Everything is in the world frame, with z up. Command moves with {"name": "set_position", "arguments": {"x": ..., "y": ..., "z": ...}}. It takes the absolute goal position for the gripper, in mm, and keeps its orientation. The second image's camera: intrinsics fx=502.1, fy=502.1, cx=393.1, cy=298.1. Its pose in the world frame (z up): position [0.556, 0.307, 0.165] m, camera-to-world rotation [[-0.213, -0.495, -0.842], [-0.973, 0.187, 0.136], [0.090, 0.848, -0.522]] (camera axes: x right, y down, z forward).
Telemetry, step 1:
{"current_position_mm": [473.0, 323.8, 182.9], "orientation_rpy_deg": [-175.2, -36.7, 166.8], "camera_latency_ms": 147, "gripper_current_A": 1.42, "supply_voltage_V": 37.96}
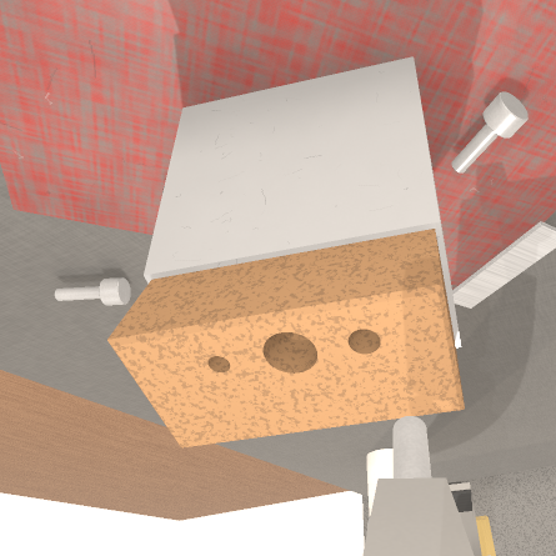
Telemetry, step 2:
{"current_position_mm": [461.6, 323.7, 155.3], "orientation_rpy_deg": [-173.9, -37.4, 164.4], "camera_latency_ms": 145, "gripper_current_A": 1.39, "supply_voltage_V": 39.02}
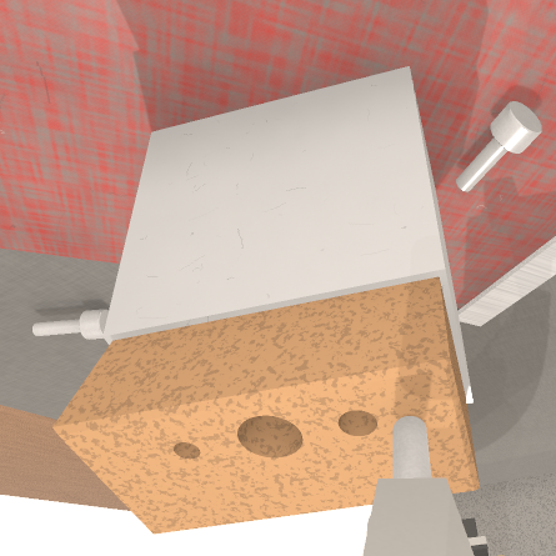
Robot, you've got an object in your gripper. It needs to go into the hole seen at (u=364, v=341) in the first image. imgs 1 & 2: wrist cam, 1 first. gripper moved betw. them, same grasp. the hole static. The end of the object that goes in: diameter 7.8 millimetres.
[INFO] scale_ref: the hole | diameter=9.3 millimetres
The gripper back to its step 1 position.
{"name": "set_position", "arguments": {"x": 473.0, "y": 323.8, "z": 182.9}}

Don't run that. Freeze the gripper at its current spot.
{"name": "set_position", "arguments": {"x": 461.6, "y": 323.7, "z": 155.3}}
